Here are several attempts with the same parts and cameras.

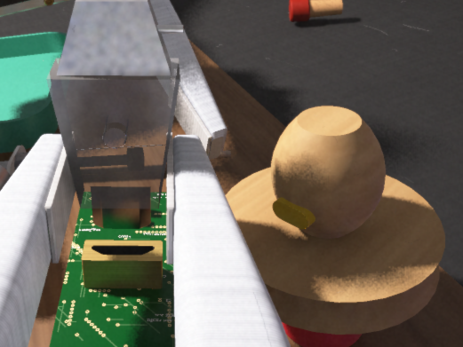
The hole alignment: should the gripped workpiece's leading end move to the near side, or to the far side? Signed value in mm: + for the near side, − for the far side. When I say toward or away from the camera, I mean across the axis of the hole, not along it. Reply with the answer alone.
0
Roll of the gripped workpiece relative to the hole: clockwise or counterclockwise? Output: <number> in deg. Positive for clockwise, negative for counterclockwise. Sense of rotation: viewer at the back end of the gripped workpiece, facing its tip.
0
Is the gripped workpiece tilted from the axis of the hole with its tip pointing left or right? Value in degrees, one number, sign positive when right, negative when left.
0
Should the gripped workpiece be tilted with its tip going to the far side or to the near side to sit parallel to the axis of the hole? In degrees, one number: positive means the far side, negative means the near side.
0
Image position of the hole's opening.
[122, 250]
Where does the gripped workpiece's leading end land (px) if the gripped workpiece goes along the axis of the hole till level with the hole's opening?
[122, 250]
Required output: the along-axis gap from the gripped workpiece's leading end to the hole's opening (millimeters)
8 mm

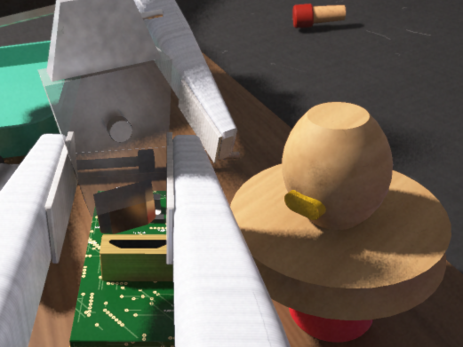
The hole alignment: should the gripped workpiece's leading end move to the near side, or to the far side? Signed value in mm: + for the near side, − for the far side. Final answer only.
-6
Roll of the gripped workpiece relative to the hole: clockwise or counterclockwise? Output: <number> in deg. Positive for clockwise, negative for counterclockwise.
-19
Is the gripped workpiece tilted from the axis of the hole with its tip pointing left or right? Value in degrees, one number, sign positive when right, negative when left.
6
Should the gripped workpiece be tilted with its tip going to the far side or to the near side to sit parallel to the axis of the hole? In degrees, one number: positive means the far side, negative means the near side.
3
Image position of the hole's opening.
[139, 243]
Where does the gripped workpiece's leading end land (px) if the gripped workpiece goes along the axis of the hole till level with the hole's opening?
[131, 259]
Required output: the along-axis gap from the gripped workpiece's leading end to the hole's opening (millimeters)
11 mm

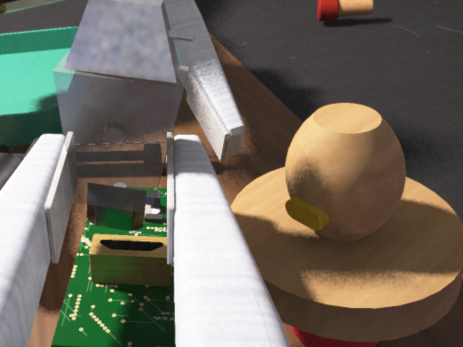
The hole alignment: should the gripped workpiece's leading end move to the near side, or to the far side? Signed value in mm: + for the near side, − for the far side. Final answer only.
2
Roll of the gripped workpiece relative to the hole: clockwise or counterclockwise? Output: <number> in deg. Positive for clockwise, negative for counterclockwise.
4
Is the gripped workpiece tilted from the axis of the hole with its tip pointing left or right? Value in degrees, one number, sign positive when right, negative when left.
-5
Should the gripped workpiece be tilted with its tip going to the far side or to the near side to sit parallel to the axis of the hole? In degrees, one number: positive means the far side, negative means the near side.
0
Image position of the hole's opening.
[131, 245]
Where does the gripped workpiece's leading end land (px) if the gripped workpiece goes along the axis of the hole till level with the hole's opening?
[114, 241]
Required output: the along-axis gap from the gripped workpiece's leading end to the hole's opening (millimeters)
5 mm

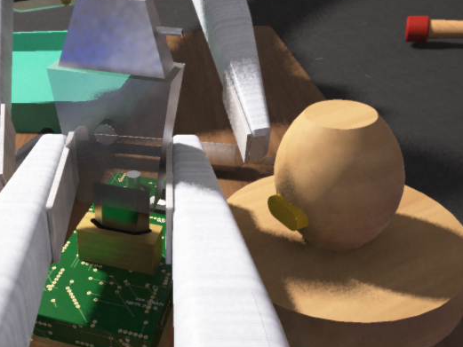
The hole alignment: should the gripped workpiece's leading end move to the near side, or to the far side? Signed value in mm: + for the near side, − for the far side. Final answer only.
0
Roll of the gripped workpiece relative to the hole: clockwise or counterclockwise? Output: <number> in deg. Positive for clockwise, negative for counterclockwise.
0
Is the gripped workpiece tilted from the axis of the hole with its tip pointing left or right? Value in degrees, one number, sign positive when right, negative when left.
0
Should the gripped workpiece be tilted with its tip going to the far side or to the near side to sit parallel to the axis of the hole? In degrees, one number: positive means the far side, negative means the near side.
0
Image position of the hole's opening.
[119, 227]
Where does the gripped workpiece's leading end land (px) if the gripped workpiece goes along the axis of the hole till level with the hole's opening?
[120, 227]
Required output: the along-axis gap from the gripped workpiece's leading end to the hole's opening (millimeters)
0 mm

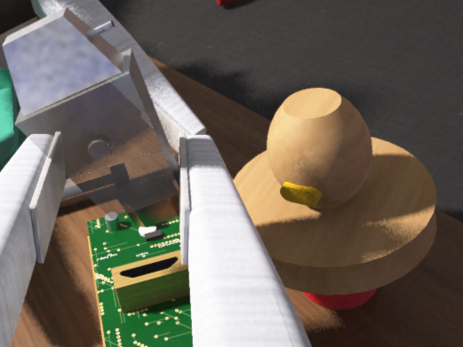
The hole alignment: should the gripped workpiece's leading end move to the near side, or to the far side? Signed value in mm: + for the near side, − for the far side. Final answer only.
-2
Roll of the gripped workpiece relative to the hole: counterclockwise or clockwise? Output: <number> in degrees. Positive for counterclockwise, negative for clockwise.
-12
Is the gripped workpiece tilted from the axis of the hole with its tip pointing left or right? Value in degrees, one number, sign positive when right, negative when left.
17
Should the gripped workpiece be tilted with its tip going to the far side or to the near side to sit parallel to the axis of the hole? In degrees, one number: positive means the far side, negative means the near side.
0
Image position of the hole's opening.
[149, 268]
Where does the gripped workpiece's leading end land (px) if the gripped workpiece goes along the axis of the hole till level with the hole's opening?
[172, 267]
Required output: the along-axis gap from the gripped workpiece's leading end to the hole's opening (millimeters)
17 mm

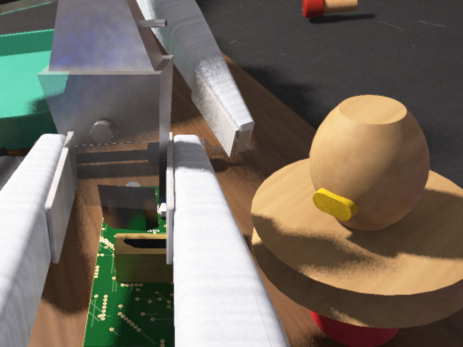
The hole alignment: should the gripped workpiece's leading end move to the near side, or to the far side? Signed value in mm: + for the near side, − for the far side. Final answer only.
1
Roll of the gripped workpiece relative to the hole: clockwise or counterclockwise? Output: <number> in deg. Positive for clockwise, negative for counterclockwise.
14
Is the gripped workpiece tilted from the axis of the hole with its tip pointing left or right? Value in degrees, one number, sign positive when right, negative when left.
6
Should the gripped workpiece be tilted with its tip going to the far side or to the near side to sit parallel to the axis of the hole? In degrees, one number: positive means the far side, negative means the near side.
3
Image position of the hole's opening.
[155, 243]
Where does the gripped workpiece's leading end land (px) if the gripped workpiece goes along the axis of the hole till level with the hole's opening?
[130, 242]
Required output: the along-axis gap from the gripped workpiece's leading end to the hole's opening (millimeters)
5 mm
